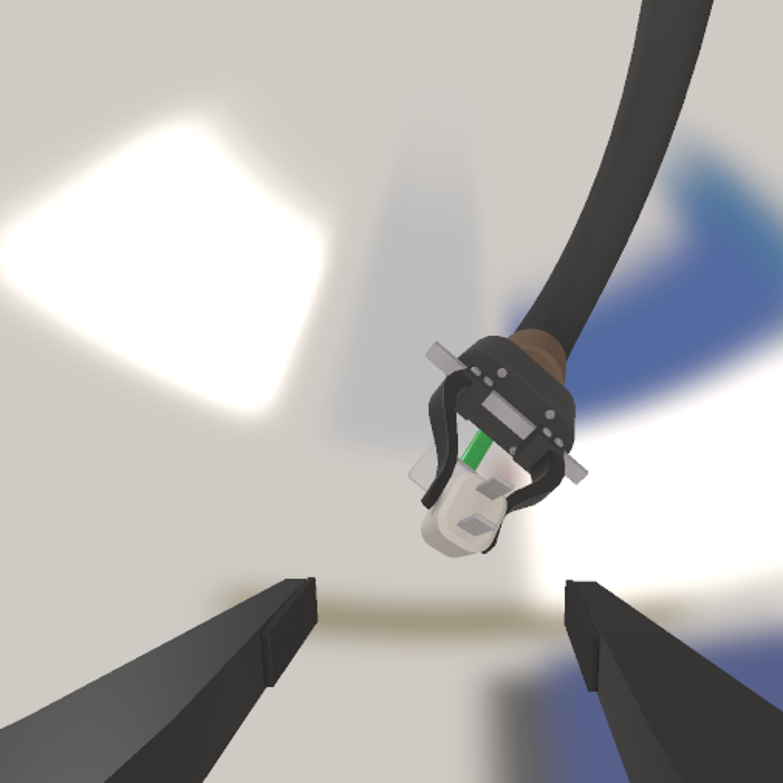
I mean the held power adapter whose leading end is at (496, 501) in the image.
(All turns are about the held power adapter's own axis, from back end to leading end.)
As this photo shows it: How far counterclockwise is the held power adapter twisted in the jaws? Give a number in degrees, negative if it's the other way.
8
